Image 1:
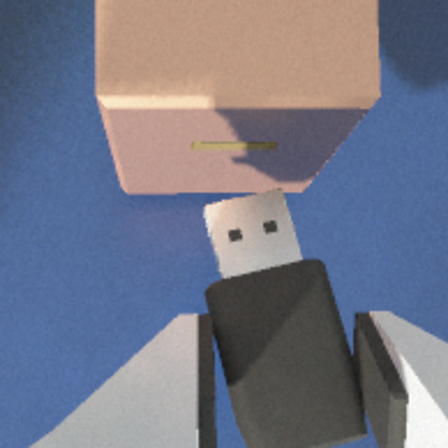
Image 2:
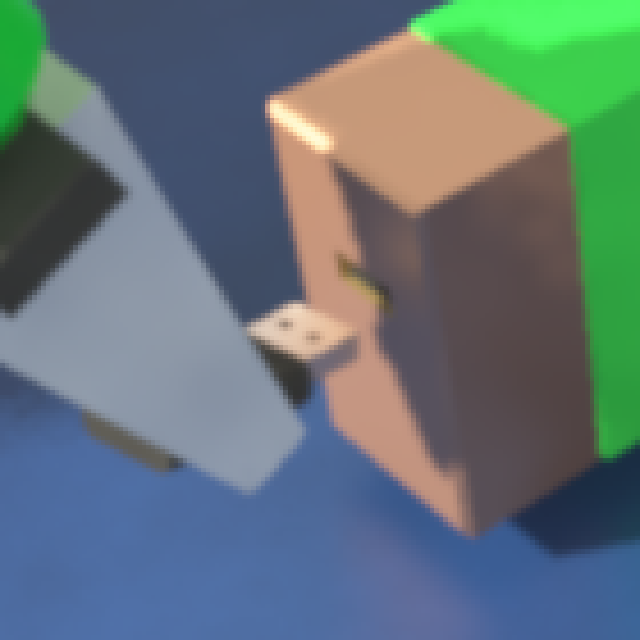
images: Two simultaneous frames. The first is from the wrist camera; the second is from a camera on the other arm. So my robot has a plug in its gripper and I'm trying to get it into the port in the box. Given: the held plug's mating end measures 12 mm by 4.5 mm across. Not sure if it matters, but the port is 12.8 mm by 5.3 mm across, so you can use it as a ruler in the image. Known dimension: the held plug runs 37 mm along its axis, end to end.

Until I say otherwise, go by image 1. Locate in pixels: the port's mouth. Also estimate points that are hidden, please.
(233, 146)
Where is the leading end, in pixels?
(242, 201)
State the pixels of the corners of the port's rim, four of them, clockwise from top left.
(190, 141), (279, 141), (274, 150), (189, 150)
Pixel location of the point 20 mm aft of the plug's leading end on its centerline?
(277, 328)
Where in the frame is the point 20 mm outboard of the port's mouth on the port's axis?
(236, 282)
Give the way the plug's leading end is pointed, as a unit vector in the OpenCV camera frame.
[-0.24, -0.91, 0.33]
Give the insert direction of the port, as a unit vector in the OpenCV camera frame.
[-0.01, -0.99, 0.12]
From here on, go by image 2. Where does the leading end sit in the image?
(328, 330)
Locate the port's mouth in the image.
(364, 283)
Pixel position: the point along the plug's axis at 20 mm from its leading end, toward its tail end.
(224, 384)
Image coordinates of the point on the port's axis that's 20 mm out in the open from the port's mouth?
(244, 349)
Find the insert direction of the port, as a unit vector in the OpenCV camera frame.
[0.76, -0.47, 0.44]
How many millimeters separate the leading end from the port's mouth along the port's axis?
8 mm
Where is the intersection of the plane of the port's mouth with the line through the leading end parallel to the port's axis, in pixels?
(373, 305)
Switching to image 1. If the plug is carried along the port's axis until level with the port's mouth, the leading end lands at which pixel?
(242, 150)
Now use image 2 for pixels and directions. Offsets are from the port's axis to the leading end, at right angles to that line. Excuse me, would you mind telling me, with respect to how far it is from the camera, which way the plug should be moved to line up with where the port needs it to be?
Nearer the camera
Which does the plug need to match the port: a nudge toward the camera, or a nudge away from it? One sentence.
It needs a nudge toward the camera.
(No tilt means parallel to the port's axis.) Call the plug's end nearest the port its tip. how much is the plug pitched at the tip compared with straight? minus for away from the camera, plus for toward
-18°
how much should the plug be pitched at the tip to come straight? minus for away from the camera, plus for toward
+18°
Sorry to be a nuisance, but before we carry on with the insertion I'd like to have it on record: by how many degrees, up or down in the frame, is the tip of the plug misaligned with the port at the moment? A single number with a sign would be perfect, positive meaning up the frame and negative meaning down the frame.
-2°
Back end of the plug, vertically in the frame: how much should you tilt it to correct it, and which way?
2°, down
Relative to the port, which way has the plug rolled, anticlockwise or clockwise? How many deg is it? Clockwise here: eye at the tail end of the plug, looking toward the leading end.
2° anticlockwise
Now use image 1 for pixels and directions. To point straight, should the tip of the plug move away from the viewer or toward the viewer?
toward
